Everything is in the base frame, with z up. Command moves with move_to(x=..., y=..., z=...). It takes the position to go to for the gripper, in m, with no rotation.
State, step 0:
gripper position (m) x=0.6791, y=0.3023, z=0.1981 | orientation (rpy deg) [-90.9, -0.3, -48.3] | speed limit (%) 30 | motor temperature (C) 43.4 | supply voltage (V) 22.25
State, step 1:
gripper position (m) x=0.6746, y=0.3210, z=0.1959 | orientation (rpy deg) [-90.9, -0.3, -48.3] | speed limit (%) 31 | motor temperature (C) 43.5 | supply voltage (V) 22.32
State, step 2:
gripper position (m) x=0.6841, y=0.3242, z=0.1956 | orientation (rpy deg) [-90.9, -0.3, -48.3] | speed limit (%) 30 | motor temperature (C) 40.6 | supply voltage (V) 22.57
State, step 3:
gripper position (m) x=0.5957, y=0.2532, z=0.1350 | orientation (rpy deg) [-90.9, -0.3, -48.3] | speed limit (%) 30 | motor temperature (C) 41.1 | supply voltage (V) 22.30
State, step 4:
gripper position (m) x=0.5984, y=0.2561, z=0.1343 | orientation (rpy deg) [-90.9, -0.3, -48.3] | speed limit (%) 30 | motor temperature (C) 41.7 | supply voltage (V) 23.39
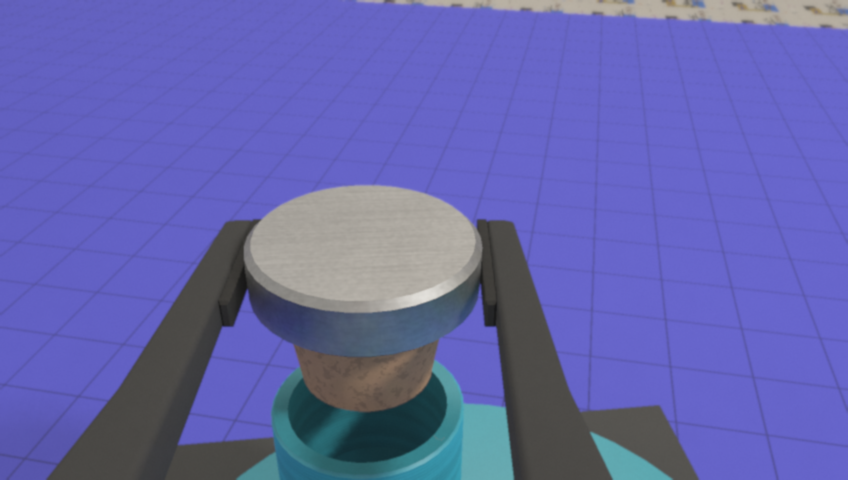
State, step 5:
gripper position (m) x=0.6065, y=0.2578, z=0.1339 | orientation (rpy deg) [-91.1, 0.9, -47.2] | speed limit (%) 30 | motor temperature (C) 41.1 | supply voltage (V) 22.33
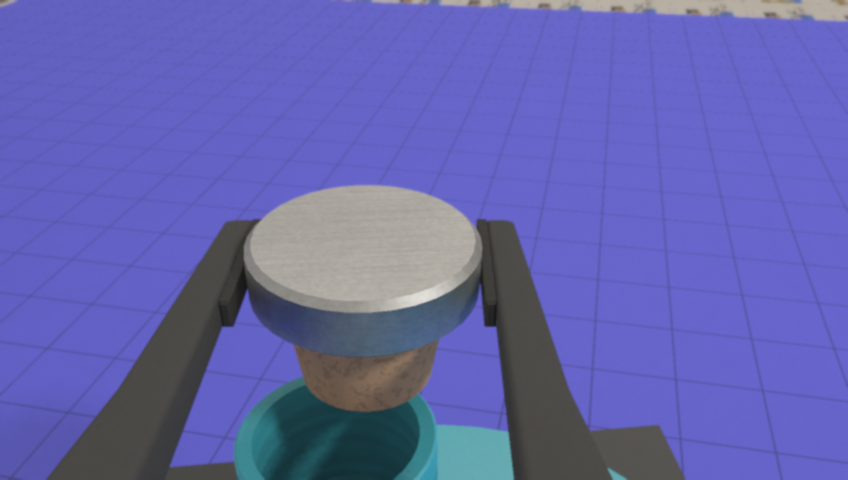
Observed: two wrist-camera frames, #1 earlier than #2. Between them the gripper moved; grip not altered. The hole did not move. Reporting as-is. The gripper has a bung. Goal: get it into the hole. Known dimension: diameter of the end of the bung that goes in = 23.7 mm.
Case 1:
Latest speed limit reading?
30%

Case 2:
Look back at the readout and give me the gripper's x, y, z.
x=0.6065, y=0.2578, z=0.1339

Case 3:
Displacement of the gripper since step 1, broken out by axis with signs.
x=-0.0681, y=-0.0632, z=-0.0620

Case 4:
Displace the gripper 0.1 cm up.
move_to(x=0.6065, y=0.2578, z=0.1349)
